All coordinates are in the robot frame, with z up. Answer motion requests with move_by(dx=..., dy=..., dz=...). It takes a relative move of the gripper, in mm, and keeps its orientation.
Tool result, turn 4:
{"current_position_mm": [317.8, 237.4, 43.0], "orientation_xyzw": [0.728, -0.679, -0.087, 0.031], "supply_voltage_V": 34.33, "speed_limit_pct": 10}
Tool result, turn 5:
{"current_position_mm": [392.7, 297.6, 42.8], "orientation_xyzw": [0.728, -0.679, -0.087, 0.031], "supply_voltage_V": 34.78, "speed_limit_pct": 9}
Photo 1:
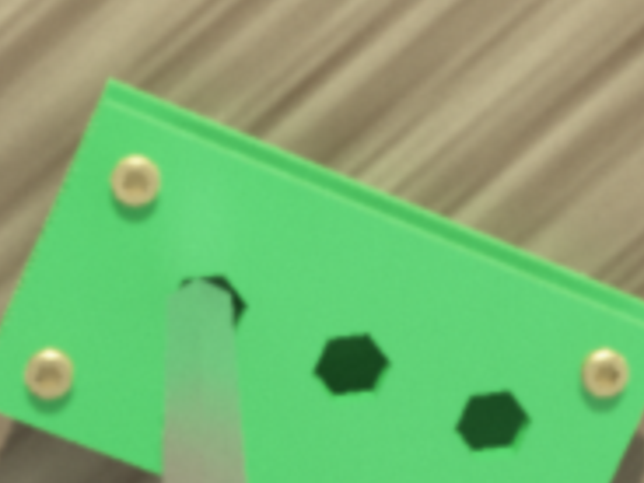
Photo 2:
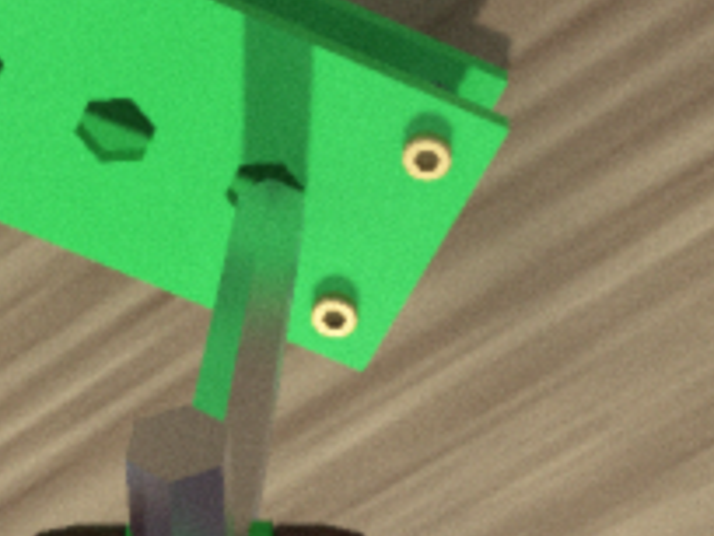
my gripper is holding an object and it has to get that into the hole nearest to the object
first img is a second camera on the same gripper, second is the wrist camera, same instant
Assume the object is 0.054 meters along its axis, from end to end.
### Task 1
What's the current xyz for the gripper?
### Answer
[392.7, 297.6, 42.8]

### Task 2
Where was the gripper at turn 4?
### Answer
[317.8, 237.4, 43.0]

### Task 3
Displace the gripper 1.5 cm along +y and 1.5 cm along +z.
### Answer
move_by(dx=0.0, dy=15.0, dz=15.0)

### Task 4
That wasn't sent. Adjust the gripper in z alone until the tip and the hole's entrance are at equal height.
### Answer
move_by(dx=0.0, dy=0.0, dz=-1.3)
